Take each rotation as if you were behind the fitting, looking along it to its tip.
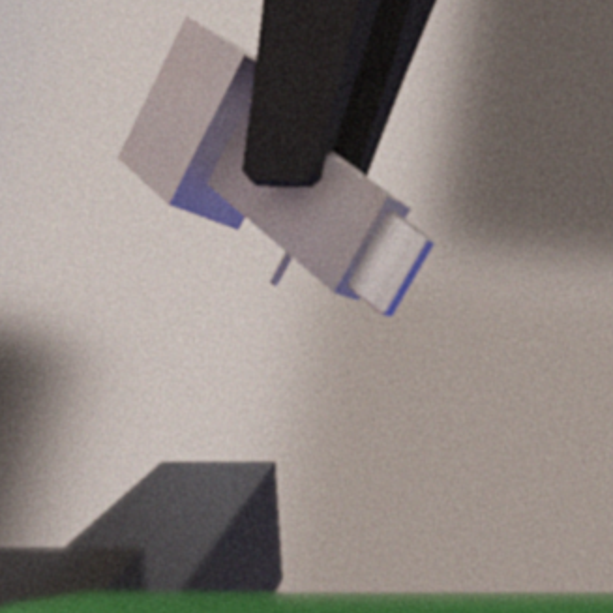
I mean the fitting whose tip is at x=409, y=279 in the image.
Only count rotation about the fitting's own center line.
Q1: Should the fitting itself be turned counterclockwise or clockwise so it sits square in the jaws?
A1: Counterclockwise
